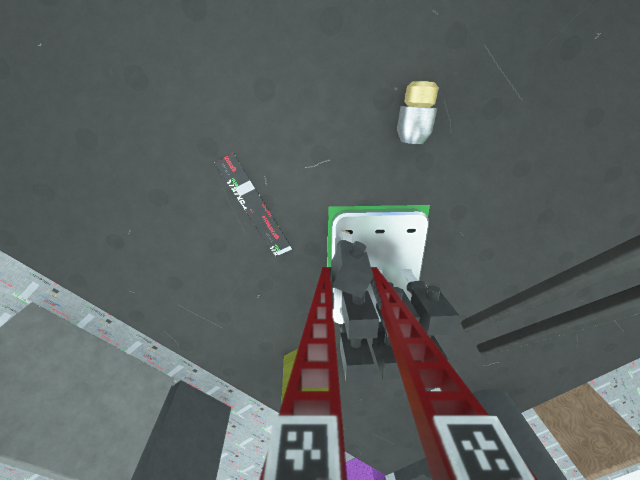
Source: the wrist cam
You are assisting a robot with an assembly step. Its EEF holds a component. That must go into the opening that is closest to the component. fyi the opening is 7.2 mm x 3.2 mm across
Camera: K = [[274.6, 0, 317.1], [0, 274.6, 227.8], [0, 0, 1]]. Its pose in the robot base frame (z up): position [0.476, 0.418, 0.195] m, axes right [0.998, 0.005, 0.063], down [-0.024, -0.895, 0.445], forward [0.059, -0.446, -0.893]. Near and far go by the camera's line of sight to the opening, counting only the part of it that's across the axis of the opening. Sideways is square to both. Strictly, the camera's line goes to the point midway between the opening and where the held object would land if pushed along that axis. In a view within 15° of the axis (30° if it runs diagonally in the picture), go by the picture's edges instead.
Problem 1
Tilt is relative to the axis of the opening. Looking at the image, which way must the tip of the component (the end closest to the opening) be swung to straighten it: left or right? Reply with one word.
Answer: left
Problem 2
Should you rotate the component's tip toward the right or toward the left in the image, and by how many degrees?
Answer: Toward the left, 5.2°
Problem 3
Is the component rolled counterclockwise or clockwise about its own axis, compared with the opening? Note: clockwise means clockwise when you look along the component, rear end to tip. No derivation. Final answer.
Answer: clockwise
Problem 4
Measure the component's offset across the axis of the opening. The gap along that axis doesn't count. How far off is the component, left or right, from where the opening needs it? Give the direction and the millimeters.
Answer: 2.1 mm left
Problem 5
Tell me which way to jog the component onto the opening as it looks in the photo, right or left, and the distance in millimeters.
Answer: Right, 2.1 millimeters
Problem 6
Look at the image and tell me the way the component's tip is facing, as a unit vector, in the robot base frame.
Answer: [0.11, -0.09, -0.99]
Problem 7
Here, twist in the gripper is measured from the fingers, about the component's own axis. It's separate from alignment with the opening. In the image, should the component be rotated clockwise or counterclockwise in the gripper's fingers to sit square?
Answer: counterclockwise
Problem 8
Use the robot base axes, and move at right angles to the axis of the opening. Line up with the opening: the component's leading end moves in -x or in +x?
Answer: +x
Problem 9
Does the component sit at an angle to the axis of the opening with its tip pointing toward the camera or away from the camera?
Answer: away
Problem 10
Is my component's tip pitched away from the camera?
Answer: Yes.
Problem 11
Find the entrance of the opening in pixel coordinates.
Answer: [348, 232]
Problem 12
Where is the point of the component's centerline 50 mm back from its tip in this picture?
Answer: [349, 264]
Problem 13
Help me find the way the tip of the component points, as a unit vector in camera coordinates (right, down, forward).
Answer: [0.04, -0.36, 0.93]
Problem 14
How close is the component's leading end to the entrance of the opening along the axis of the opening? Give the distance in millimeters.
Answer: 0.5 mm
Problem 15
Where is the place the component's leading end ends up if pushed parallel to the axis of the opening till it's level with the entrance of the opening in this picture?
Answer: [345, 232]
